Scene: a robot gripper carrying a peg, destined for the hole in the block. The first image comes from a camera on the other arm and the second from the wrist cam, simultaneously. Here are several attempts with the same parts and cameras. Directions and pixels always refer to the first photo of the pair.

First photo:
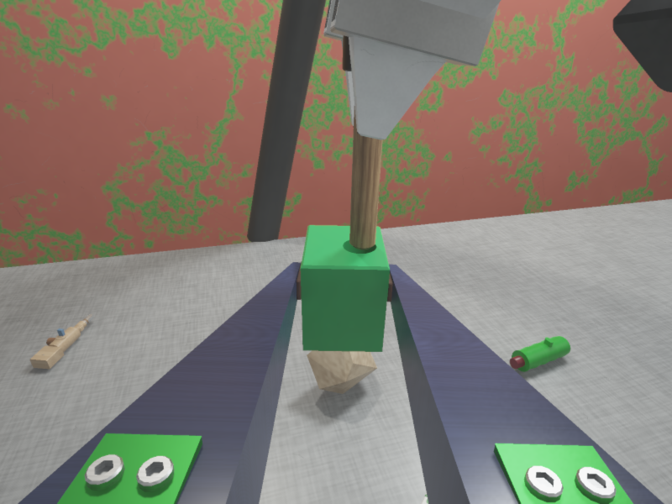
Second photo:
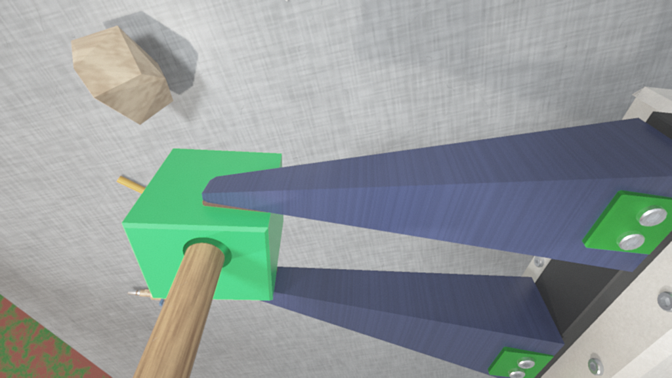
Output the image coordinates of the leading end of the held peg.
(362, 245)
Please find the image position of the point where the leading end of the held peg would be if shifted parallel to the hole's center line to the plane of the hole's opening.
(362, 246)
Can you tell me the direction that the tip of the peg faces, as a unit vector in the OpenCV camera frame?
[-0.02, 0.89, 0.46]

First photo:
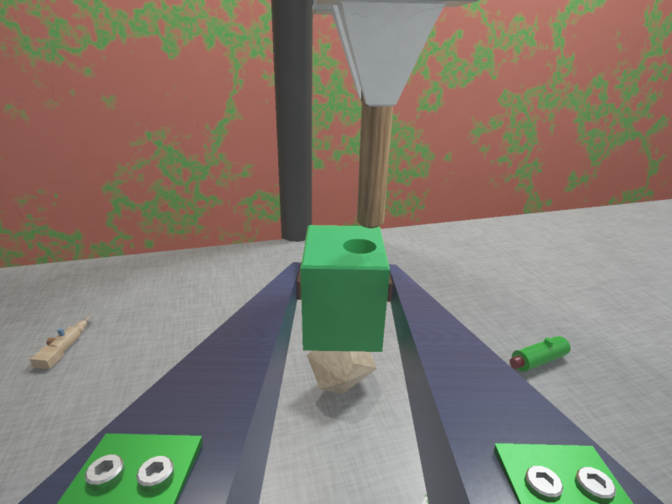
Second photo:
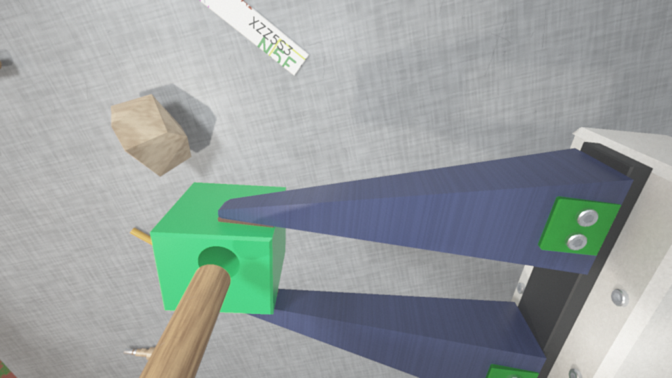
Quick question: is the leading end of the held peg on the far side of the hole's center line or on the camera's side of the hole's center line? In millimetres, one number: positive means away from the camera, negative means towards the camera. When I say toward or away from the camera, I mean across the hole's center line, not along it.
-2
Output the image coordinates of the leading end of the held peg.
(370, 224)
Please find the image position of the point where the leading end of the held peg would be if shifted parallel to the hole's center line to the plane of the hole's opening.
(368, 248)
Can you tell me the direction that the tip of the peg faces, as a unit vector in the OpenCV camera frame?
[-0.01, 0.89, 0.46]

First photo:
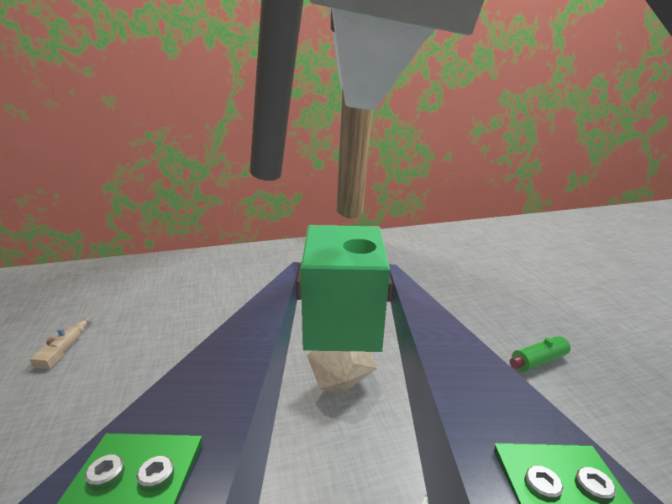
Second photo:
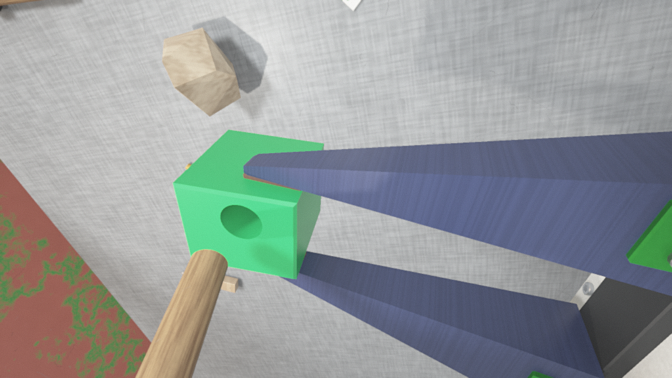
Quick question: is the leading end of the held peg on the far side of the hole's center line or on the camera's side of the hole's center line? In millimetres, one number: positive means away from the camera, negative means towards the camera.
4
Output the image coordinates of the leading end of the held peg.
(349, 213)
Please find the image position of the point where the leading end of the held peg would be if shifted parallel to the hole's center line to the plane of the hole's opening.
(348, 241)
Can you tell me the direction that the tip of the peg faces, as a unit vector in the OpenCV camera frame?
[-0.04, 0.78, 0.62]

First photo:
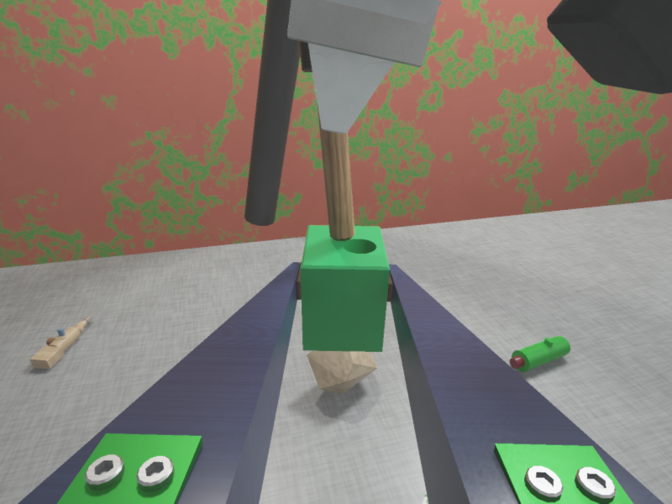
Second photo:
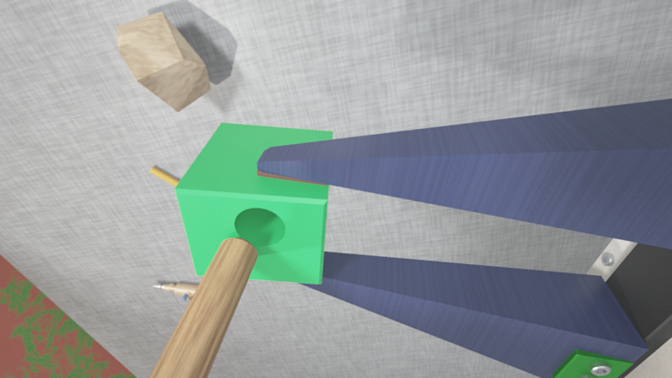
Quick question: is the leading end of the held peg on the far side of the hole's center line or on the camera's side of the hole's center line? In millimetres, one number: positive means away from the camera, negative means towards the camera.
5
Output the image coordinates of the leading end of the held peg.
(342, 238)
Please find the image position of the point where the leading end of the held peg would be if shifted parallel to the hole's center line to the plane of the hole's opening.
(342, 240)
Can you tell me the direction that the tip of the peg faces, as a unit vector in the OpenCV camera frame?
[0.09, 0.94, 0.34]

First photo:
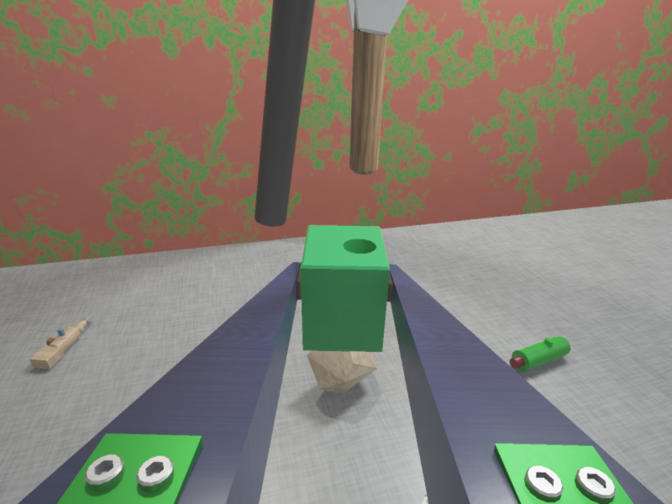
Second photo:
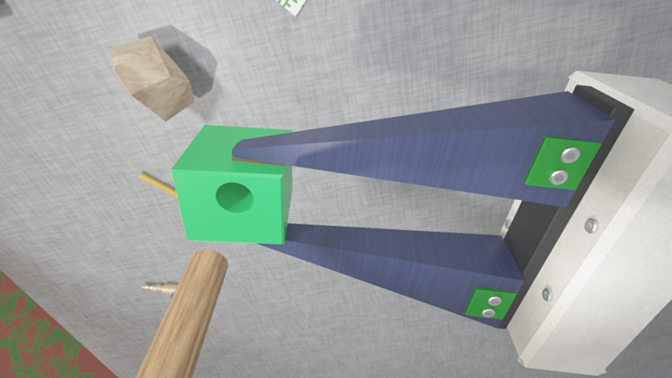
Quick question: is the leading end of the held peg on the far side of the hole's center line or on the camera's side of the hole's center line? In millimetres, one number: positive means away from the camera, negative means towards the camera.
0
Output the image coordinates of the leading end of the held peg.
(363, 171)
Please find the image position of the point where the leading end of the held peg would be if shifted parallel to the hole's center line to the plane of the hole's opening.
(359, 246)
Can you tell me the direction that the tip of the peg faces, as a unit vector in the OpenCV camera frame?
[-0.02, 0.89, 0.46]
